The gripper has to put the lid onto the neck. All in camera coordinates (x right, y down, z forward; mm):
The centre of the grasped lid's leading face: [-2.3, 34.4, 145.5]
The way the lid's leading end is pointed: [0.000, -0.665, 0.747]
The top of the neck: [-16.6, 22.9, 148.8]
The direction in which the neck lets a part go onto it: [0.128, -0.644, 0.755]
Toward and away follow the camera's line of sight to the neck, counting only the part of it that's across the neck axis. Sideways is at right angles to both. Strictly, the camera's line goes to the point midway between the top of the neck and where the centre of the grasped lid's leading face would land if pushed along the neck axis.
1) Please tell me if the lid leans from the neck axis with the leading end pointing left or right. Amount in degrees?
left, 7°

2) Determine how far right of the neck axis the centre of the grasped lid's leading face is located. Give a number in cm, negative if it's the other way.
+1.64

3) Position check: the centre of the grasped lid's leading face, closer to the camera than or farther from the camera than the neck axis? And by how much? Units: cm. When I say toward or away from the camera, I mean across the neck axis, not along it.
farther, 0.37 cm
